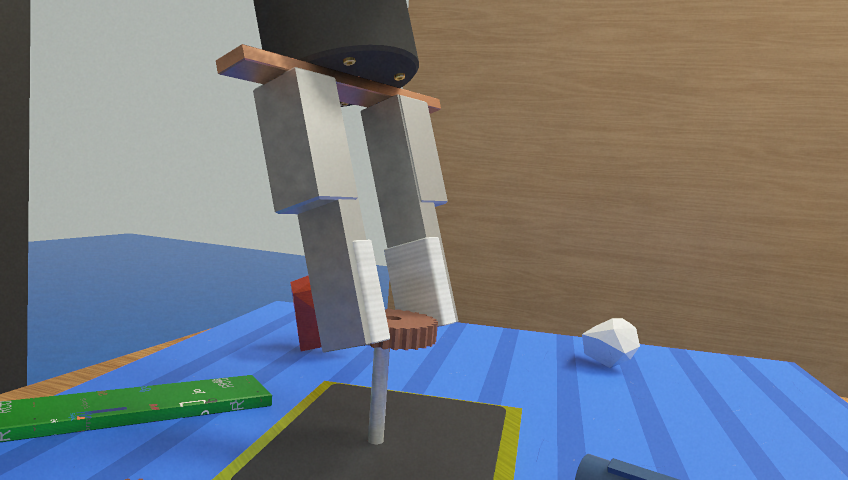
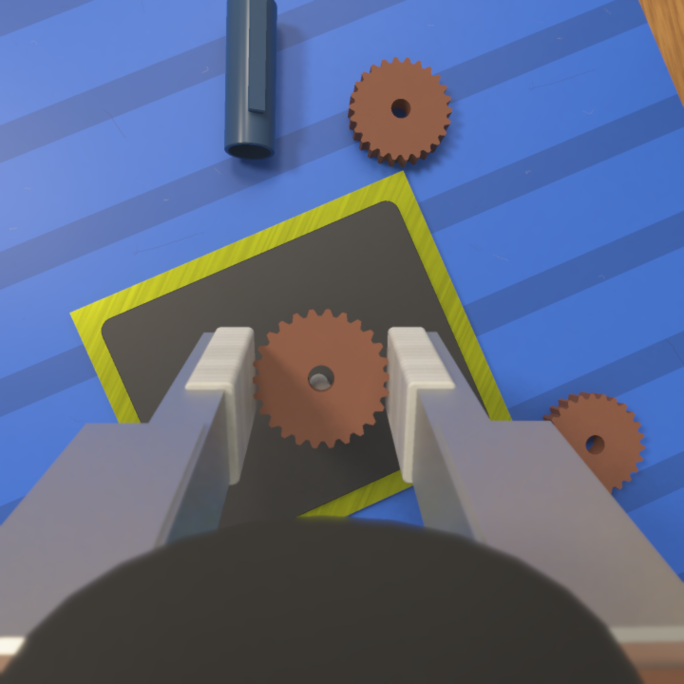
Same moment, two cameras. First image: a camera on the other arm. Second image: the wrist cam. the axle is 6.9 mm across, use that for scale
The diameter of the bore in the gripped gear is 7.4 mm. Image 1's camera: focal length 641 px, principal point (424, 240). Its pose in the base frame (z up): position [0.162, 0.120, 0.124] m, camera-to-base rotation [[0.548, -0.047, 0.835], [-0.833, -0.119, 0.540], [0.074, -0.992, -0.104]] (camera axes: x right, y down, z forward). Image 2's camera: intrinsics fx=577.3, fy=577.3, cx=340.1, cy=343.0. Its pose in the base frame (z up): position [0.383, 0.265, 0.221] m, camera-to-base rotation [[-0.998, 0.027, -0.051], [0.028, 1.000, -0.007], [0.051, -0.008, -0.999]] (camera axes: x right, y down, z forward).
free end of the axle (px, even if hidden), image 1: (382, 336)
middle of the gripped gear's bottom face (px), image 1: (391, 337)
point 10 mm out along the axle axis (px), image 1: (384, 314)
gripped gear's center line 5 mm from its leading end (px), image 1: (392, 326)
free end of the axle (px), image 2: (320, 392)
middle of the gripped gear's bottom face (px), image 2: (321, 377)
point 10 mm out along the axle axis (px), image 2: (321, 395)
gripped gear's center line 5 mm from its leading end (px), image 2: (321, 377)
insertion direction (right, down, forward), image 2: [-0.05, 0.01, 1.00]
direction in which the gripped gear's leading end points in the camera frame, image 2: [-0.03, 0.01, 1.00]
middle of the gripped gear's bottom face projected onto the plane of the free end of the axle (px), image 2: (321, 377)
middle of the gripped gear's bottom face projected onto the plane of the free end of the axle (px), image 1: (391, 339)
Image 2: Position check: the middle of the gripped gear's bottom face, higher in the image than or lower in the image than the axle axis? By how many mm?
5 mm higher
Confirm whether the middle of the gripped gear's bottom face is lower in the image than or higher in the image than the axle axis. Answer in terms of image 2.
higher
